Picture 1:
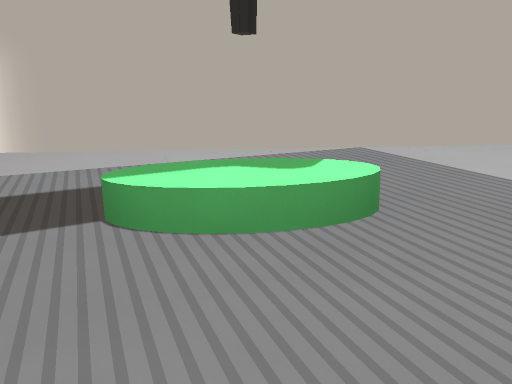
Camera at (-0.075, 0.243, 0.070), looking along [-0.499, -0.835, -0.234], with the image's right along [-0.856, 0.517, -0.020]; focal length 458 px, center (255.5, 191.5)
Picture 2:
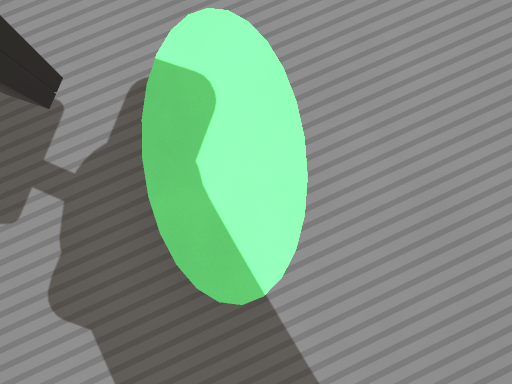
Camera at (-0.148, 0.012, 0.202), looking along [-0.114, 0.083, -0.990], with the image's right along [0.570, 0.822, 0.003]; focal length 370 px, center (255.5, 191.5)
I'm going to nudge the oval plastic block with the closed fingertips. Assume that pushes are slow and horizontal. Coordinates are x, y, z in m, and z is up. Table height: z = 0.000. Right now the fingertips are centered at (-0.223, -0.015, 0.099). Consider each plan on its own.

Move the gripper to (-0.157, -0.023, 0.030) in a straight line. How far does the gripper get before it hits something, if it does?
All the way

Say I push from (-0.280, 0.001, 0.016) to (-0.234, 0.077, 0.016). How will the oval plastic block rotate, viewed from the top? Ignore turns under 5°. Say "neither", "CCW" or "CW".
CW

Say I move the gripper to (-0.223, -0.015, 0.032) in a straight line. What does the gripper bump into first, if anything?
Nothing
